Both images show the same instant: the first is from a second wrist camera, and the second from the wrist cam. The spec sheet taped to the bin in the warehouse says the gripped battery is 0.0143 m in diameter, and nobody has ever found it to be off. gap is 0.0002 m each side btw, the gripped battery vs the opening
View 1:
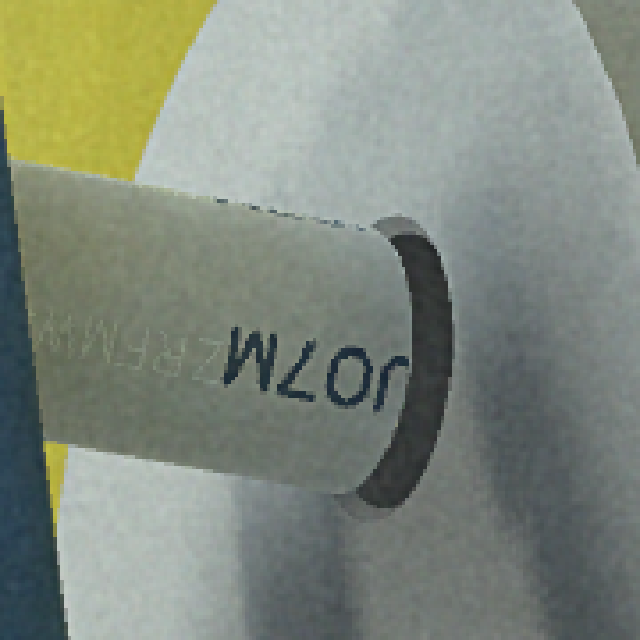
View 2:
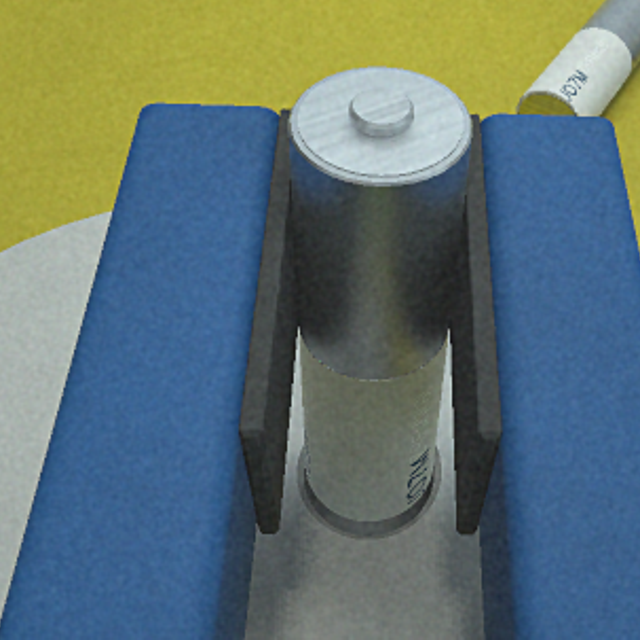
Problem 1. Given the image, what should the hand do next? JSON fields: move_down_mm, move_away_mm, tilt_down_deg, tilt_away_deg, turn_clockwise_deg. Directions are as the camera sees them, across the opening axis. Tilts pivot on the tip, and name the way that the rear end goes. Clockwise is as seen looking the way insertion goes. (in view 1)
{"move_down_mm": 0.1, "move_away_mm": -0.1, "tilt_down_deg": 0, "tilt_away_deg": 0, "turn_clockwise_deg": 0}
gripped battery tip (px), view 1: [354, 359]
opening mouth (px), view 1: [376, 365]
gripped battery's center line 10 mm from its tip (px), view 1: [176, 326]
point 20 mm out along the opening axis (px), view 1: [16, 300]
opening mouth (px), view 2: [369, 468]
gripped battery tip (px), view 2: [369, 461]
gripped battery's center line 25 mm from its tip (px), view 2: [374, 321]
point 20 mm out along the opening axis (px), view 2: [372, 363]
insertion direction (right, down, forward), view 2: [-0.06, 0.75, 0.65]
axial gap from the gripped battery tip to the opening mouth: 1 mm
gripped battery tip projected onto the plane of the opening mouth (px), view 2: [369, 467]
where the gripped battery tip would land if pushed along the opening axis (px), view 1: [376, 363]
